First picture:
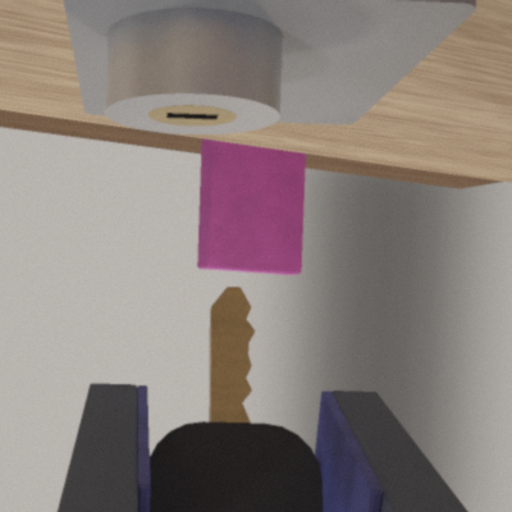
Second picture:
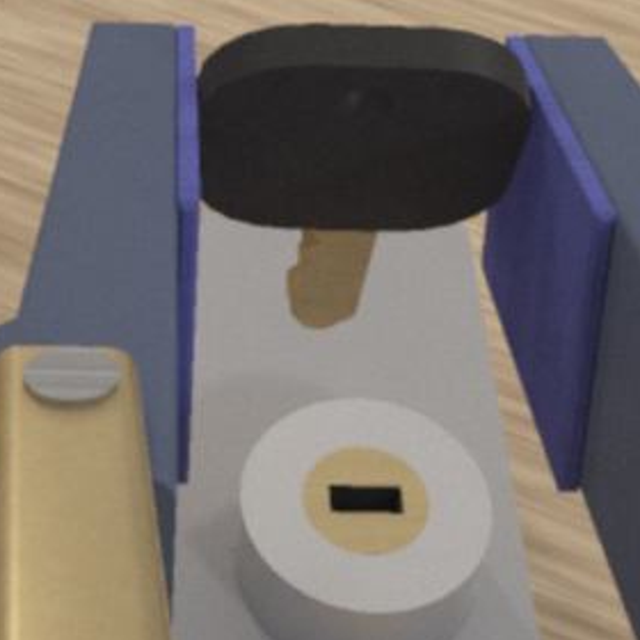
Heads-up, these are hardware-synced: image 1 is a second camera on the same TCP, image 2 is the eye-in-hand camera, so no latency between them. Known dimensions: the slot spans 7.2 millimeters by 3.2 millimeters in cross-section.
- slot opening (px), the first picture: (192, 116)
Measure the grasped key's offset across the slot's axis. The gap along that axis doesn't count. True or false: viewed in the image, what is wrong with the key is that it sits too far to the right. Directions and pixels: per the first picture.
True
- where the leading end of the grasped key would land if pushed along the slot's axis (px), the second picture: (295, 480)
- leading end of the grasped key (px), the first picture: (232, 289)
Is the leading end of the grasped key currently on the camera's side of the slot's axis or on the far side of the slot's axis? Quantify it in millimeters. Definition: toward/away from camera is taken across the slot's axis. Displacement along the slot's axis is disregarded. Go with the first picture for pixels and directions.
2.6 mm to the far side
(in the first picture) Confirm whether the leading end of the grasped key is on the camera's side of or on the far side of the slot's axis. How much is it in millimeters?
2.6 mm to the far side
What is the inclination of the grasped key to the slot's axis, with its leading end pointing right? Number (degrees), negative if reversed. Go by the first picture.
-1
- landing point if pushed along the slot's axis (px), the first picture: (238, 121)
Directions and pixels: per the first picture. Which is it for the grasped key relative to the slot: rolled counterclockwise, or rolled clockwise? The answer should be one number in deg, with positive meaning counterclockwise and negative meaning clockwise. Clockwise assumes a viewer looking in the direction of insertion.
0
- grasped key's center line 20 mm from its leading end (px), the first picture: (232, 425)
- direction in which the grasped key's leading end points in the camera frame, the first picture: [0.02, -0.97, 0.25]
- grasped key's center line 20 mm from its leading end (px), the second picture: (338, 210)
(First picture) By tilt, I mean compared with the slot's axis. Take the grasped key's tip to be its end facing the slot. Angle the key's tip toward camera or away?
toward
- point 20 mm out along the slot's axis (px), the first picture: (187, 258)
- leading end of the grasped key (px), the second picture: (315, 315)
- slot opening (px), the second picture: (365, 499)
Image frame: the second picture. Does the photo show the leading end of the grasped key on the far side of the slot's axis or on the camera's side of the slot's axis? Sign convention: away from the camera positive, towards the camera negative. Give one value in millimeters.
0.8
